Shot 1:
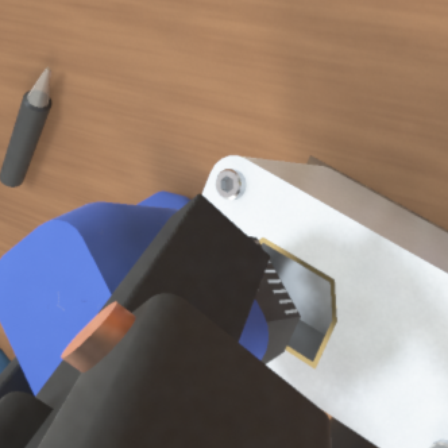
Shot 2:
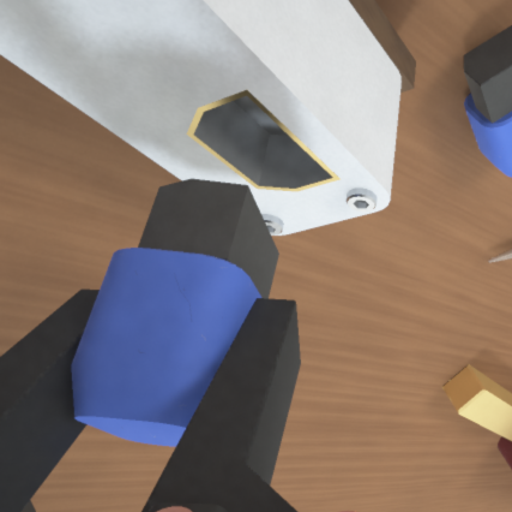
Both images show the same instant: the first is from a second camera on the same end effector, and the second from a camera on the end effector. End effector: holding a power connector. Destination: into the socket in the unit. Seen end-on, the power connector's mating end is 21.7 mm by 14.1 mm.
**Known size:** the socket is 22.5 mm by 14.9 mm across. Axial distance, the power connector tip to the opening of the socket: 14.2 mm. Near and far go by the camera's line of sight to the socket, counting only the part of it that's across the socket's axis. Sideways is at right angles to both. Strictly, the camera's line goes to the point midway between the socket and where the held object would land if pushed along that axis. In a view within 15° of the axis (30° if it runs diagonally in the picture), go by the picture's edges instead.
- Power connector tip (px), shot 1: (247, 298)
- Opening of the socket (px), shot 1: (281, 297)
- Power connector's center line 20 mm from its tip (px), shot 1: (158, 308)
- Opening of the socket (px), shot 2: (260, 151)
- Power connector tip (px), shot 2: (222, 216)
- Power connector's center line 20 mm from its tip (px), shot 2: (188, 331)
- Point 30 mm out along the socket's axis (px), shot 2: (225, 306)
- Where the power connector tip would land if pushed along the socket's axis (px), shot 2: (238, 148)
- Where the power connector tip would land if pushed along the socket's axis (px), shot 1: (295, 289)
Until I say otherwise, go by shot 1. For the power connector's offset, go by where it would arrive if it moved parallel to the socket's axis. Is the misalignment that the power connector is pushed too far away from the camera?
No
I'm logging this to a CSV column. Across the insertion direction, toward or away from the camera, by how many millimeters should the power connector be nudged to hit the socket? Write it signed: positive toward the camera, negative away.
-3.4
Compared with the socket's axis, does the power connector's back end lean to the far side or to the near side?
Near side
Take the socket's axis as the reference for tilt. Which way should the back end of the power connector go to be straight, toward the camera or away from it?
Away from the camera, by 2°.
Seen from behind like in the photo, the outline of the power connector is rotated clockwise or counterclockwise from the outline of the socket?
clockwise
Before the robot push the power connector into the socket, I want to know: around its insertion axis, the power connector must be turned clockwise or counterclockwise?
Counterclockwise
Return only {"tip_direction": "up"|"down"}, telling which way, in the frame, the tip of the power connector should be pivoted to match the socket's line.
{"tip_direction": "up"}
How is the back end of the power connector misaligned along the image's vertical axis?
Tilted up
